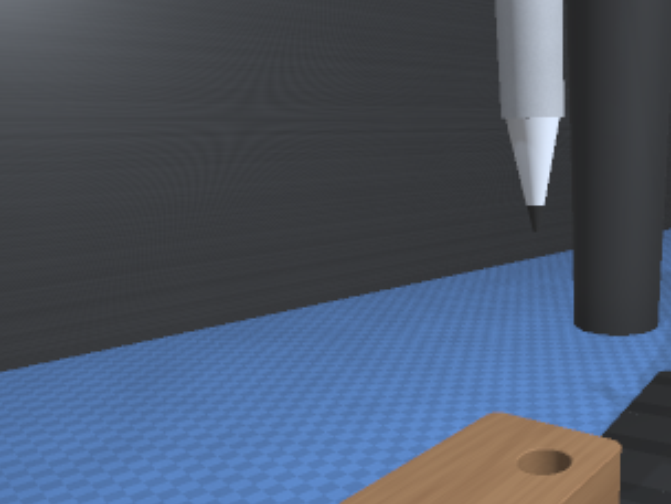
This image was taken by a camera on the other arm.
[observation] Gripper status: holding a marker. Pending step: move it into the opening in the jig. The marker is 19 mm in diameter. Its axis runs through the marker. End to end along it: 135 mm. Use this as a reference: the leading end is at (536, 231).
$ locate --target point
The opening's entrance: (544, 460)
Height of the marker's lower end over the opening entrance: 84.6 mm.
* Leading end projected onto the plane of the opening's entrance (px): (543, 459)

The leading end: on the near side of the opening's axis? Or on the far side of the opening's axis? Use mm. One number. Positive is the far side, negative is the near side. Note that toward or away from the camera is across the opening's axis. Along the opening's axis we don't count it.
0.8
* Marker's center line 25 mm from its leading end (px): (533, 148)
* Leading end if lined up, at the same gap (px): (537, 232)
